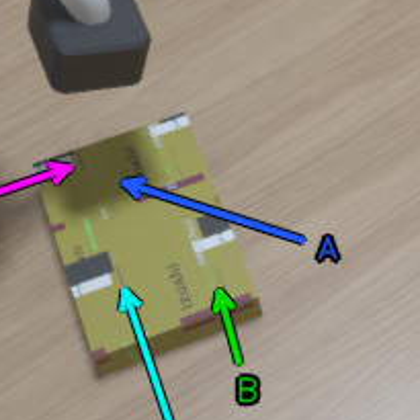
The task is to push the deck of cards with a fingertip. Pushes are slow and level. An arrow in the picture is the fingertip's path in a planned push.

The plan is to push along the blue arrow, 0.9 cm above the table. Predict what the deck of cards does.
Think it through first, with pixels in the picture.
The push goes from [302, 239] to [124, 183].
In the picture, it goes mostly left.
The center of mass is at [146, 238].
The push's line passes above the center of mass.
Pushing left, above the center of mass, turns it counterclockwise.
Answer: It slides, and turns counterclockwise by about 30° (seen from above).
